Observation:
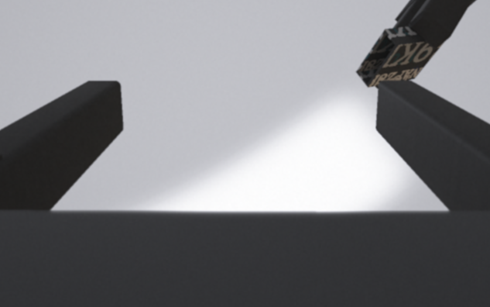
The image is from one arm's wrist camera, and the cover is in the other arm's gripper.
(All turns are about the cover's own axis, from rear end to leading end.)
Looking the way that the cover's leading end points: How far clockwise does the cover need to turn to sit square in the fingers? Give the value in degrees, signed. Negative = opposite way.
-12
